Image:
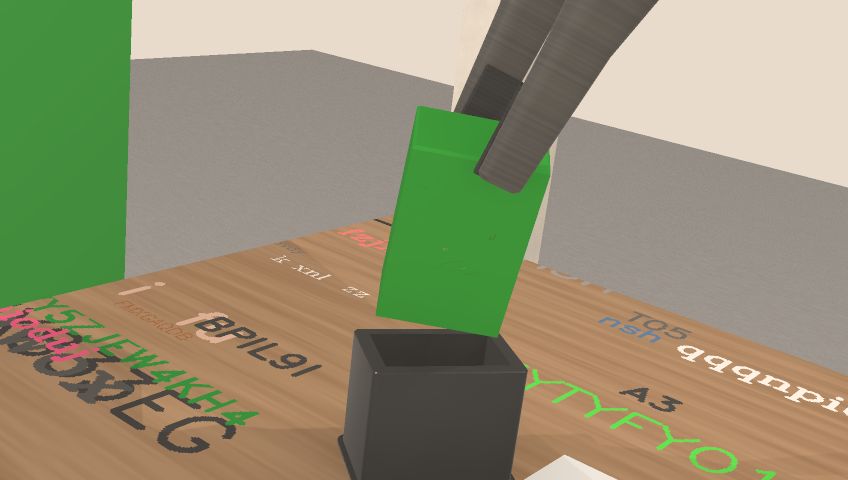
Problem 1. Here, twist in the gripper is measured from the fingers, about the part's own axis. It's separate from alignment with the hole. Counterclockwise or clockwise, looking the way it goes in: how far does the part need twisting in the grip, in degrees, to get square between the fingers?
counterclockwise, 15.7 degrees
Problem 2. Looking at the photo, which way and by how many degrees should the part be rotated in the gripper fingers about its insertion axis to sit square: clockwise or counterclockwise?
counterclockwise, 15.7°
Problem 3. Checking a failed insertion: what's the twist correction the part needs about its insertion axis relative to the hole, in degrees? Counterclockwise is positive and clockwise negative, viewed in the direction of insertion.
15.4°
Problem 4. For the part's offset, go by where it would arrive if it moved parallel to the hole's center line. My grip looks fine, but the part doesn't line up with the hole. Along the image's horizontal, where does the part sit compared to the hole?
To the left of it.
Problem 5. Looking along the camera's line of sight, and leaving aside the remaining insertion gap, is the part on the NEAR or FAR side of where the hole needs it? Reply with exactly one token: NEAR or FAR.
FAR
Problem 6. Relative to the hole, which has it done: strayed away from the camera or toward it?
away
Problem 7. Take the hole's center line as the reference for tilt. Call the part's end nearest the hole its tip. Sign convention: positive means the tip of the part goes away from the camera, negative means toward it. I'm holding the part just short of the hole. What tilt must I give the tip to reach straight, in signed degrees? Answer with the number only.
-21.0
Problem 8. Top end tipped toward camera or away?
toward
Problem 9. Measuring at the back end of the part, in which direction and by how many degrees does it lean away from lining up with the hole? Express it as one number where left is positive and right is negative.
-5.8°
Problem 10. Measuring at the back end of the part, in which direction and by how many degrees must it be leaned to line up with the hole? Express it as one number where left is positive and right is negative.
+5.8°
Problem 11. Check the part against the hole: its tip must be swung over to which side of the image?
Right
